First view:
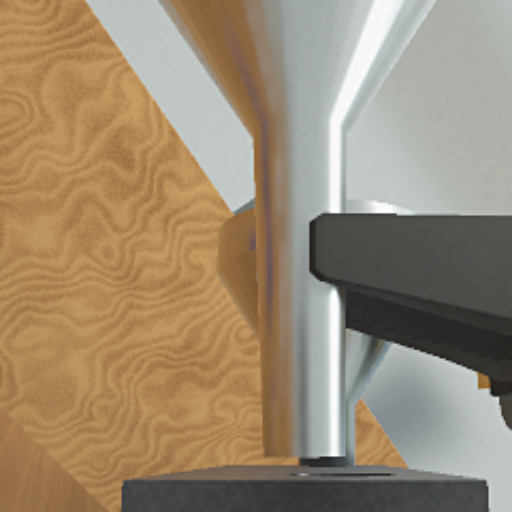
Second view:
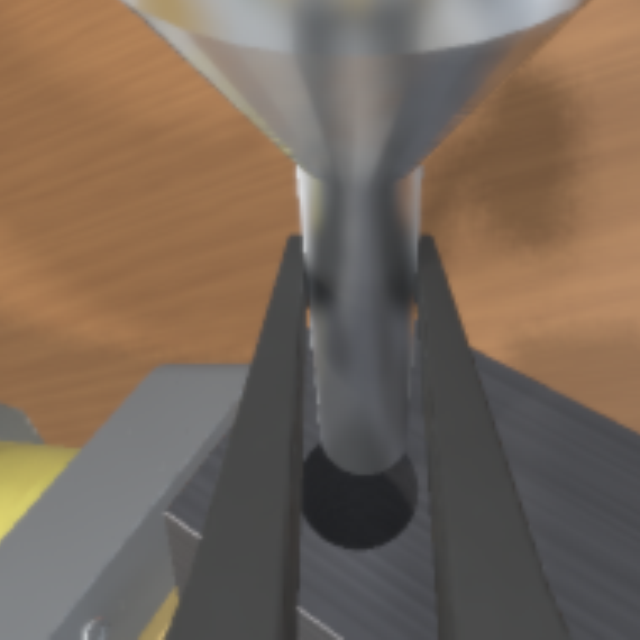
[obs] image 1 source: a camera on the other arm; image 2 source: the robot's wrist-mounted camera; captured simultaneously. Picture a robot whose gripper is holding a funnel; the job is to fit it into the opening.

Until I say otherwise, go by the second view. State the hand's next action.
Shift the funnel 1.1 mm left and 5.7 mm closer to the camera. Then slide it straight in.
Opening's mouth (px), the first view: (341, 474)
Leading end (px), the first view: (304, 457)
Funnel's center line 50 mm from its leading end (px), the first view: (299, 128)
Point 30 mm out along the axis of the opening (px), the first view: (339, 272)
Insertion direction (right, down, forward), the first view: [0.00, 0.98, -0.19]
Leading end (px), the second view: (364, 432)
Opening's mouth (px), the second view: (357, 487)
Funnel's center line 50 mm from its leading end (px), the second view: (358, 134)
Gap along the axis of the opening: 2.5 mm
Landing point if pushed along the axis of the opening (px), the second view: (364, 444)
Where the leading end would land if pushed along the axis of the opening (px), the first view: (304, 475)
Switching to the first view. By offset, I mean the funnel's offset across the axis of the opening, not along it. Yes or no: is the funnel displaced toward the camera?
Yes
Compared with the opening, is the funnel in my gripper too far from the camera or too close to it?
It's too close to the camera.
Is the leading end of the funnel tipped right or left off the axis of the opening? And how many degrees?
Right, 1°
